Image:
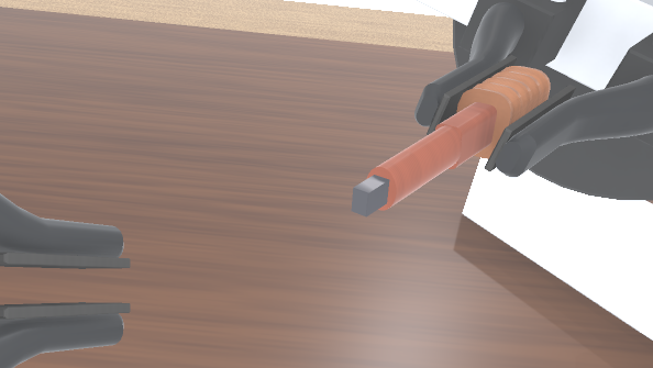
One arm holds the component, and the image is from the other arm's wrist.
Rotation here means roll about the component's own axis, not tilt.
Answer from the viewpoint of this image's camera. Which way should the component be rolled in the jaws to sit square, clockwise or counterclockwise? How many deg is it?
clockwise, 15.6°
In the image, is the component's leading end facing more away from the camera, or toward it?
toward
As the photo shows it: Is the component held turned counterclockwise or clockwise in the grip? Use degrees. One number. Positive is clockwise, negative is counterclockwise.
-15.6
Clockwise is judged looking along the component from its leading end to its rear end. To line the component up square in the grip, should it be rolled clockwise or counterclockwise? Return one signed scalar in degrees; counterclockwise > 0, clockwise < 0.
-15.6
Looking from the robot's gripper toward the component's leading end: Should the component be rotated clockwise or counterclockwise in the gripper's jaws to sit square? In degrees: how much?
counterclockwise, 15.6°
